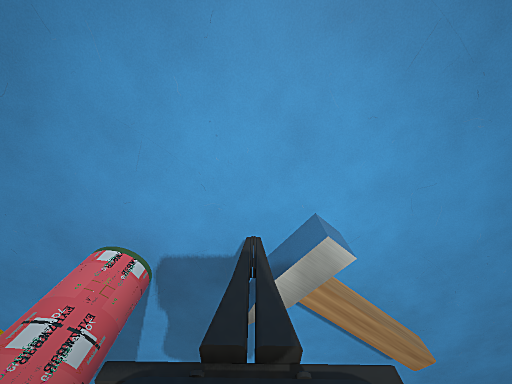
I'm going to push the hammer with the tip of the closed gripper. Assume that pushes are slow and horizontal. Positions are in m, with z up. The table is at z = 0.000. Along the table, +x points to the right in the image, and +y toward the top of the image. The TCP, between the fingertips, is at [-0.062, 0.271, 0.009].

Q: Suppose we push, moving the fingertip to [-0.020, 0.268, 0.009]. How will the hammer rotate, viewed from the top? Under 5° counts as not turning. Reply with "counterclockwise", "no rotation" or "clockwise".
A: clockwise
